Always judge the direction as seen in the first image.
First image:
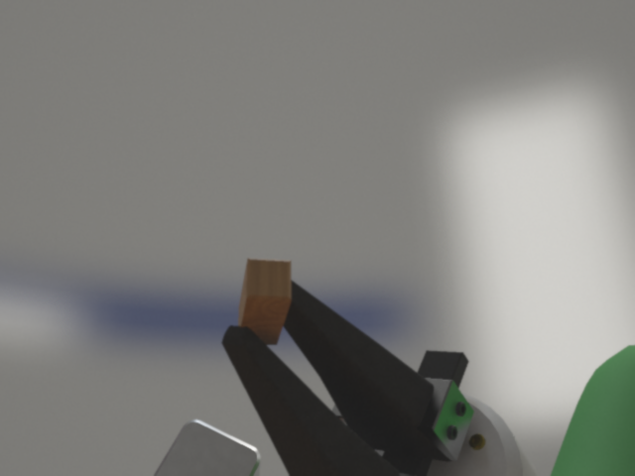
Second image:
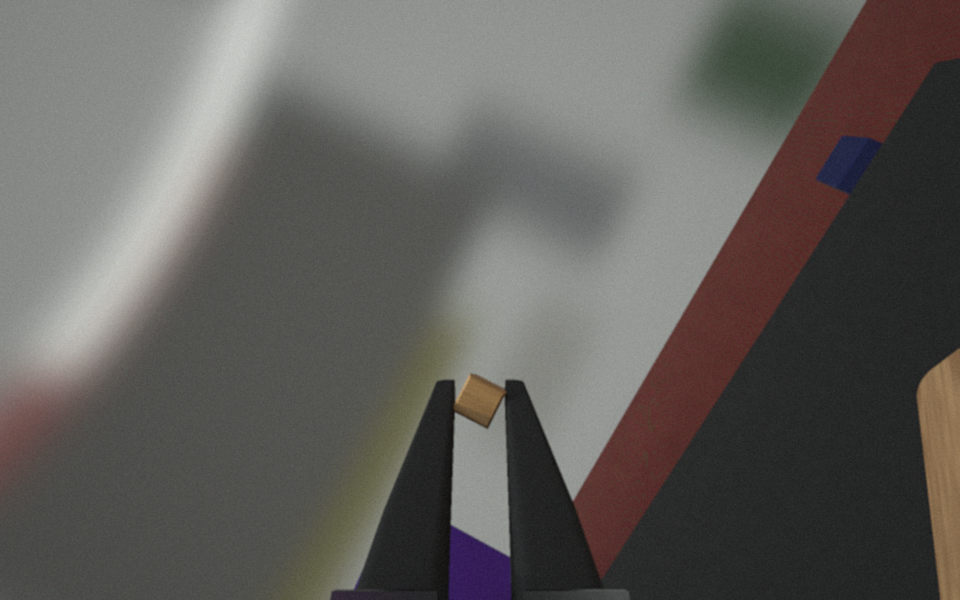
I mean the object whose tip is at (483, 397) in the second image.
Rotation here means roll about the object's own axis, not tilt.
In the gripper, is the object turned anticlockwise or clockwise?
anticlockwise

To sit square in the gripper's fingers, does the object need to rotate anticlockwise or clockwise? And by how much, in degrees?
clockwise, 27.0°

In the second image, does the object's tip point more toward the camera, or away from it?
away
